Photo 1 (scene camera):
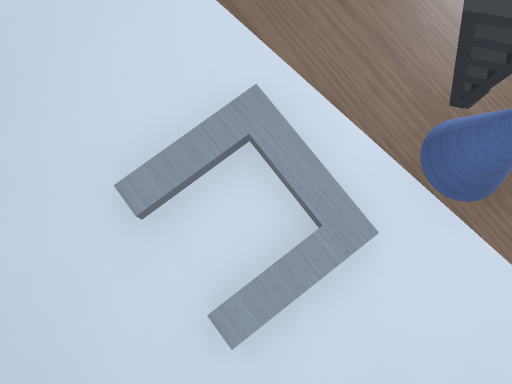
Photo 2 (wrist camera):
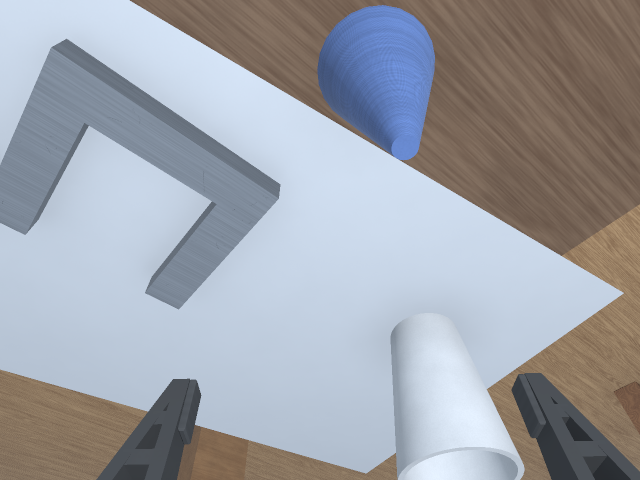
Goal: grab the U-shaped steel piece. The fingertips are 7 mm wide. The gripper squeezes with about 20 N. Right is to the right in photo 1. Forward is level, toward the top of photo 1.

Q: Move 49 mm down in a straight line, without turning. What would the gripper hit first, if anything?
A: Nothing
